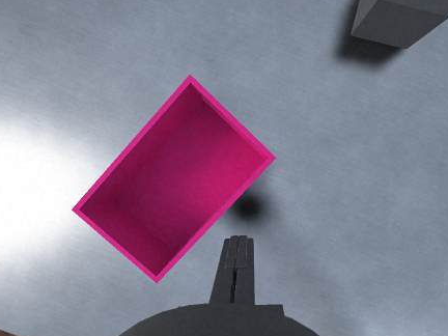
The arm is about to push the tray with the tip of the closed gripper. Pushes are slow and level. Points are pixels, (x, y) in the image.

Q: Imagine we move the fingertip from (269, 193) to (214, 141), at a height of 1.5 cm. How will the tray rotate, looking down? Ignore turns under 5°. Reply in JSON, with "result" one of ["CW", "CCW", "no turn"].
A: {"result": "CCW"}
